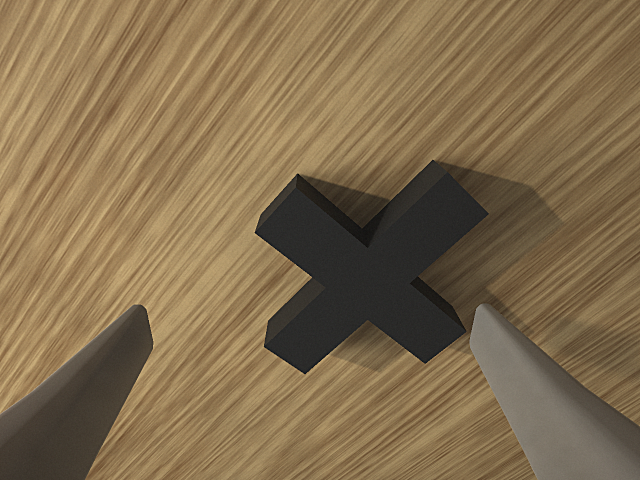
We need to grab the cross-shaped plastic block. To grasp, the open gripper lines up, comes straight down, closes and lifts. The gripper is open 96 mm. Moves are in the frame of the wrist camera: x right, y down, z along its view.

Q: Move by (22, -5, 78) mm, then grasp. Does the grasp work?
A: Yes
